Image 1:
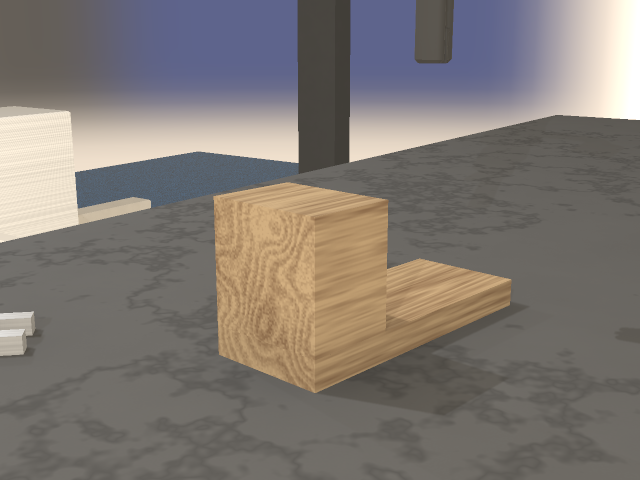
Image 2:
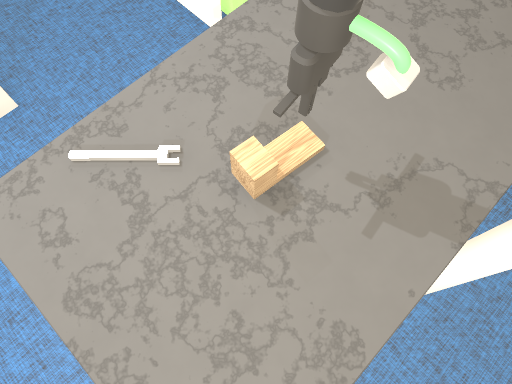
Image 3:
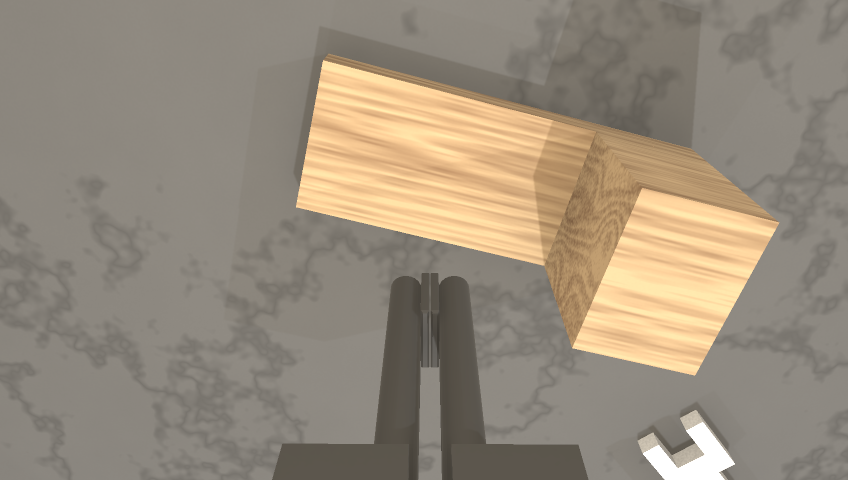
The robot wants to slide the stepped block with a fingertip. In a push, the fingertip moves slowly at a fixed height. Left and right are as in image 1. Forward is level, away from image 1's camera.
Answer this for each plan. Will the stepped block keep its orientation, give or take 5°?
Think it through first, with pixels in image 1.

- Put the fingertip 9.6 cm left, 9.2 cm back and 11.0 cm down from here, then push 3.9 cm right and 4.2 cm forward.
Center of mass: (336, 288)
Path: (183, 391) to (298, 347)
The line of the push goes through the center of mass.
That leaves almost no lever to turn it.
Answer: Yes
